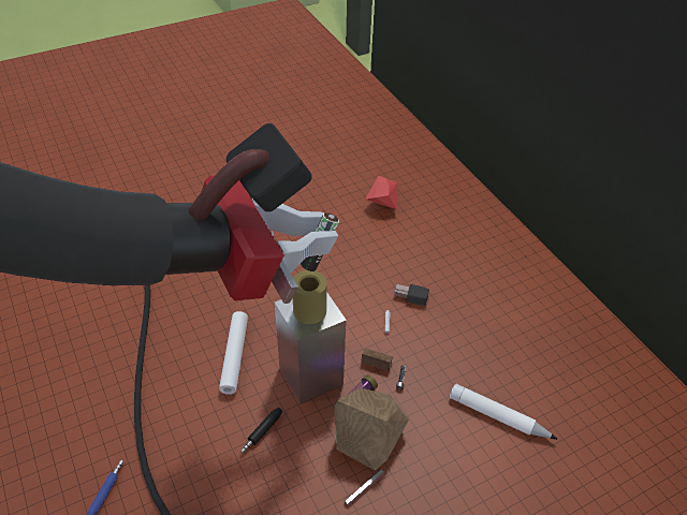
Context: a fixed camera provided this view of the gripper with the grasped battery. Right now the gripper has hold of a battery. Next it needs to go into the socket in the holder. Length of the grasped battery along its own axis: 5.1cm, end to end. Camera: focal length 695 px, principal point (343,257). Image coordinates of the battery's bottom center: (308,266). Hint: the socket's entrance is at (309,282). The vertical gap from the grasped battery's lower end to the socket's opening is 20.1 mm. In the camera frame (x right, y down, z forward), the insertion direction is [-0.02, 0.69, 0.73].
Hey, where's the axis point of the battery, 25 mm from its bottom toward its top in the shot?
(319,242)
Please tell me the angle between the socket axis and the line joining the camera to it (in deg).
41.4
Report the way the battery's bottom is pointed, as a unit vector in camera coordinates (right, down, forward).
[-0.39, 0.80, 0.45]
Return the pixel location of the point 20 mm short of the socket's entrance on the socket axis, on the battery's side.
(309,267)
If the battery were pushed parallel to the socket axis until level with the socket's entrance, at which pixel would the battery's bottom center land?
(308,282)
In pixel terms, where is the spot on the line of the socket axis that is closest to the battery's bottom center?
(309,267)
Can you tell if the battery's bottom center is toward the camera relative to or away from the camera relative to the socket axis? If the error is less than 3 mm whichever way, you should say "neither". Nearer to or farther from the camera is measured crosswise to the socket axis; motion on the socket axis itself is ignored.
neither
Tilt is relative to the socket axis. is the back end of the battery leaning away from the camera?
yes
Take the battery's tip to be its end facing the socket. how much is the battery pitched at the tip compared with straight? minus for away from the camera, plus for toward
+16.1°
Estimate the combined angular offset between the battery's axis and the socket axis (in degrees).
27.6
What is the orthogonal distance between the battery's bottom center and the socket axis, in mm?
0.9
